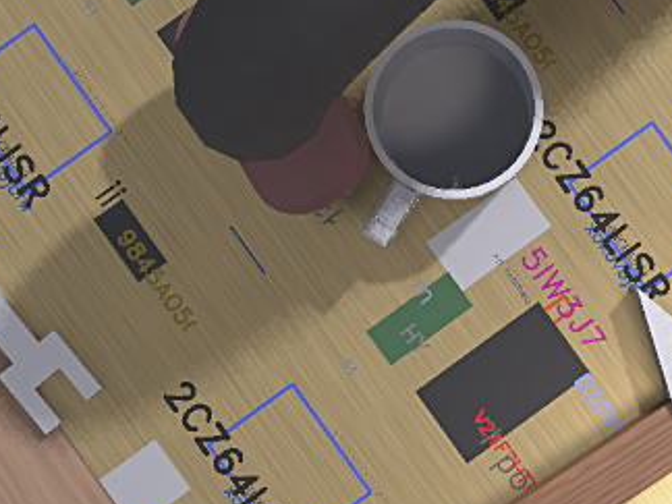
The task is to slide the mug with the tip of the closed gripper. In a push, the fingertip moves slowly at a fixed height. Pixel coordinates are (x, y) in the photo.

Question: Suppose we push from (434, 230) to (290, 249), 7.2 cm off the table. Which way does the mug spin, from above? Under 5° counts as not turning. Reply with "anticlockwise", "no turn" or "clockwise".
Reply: clockwise
